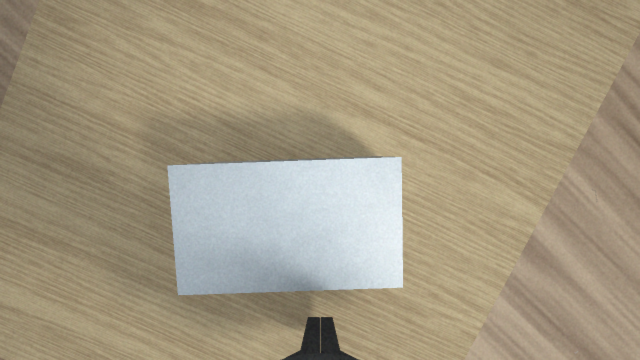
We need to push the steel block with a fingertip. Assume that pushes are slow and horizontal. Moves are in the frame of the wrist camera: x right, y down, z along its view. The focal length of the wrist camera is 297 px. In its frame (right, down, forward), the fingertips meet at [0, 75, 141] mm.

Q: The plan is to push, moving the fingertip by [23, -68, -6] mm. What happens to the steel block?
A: It slides, and turns counterclockwise by about 45° (seen from above).

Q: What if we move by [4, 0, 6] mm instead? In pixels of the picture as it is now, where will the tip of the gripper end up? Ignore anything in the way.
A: [328, 331]
